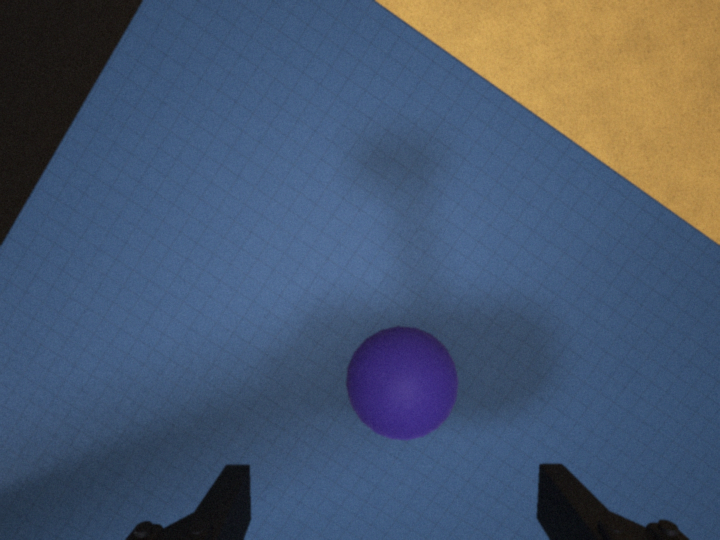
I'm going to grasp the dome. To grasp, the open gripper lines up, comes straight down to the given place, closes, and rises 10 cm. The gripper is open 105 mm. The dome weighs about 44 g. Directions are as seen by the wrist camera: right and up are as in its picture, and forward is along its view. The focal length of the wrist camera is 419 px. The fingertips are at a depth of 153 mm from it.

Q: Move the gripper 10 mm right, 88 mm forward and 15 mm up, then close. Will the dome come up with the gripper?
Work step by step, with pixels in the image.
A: Open fingertips: (308, 385) and (490, 385)
Their height above the table: 8 mm
Way in: clear.
The fingers overlap it by 25 mm from their tips.
Width at the pads: 63 mm
Once gripped, the pads press on it about 15° from head-on.
Weight: about 44 g
Center of mass: (403, 388), 0 mm horizontally from the middle of where it's gripped
The pads can hold that.
Answer: Yes

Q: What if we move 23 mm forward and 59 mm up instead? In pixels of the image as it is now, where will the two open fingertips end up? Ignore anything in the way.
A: (265, 322) and (514, 323)
